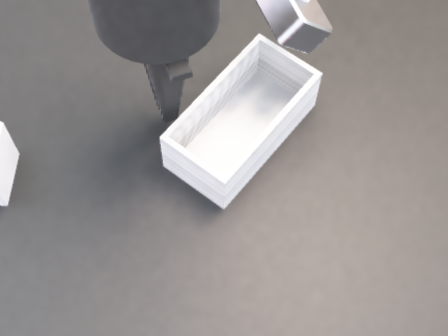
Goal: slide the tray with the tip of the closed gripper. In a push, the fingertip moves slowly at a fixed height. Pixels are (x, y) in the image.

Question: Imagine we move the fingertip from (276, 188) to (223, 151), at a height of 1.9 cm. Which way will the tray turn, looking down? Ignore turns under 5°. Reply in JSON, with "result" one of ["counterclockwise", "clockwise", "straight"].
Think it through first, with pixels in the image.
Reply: In the image, it goes mostly left.
The center of mass is at (241, 123).
The push's line passes below the center of mass.
Pushing left, below the center of mass, turns it clockwise.
Answer: {"result": "clockwise"}
